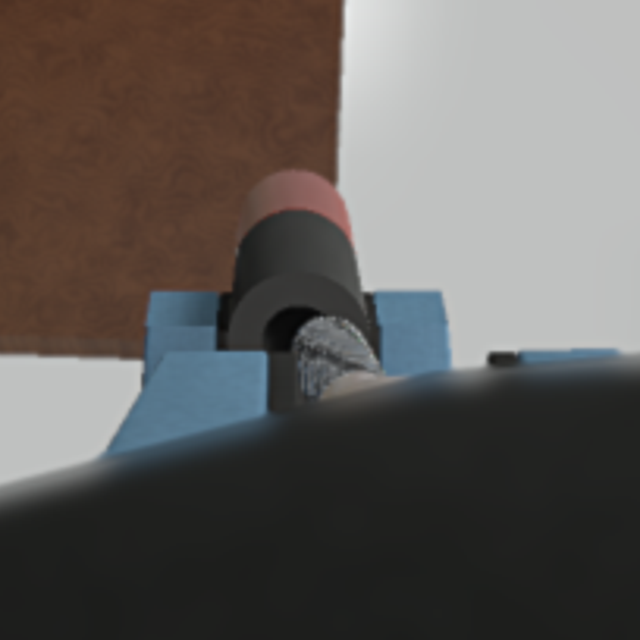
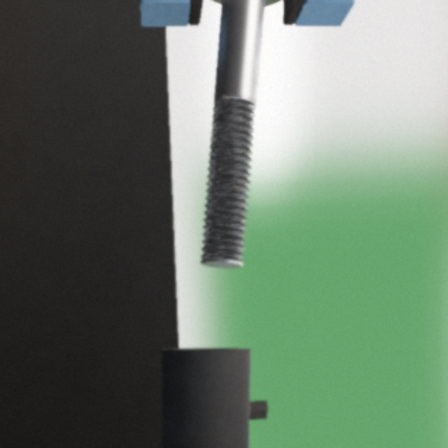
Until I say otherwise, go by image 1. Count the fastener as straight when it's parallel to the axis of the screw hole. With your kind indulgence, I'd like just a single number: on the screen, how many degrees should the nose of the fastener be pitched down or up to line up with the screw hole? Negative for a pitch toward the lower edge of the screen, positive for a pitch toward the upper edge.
+4°
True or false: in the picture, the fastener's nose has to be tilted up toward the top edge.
True
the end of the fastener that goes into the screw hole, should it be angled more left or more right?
right
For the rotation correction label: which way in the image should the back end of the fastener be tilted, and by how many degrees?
Left, 4°
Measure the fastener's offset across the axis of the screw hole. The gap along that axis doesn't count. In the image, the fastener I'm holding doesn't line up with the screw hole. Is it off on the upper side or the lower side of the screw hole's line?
upper
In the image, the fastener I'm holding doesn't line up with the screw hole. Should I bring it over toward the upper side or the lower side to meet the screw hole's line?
lower
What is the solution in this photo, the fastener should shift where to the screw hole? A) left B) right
A
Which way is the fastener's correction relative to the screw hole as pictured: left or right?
Left
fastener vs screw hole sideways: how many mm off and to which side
2.1 mm, right
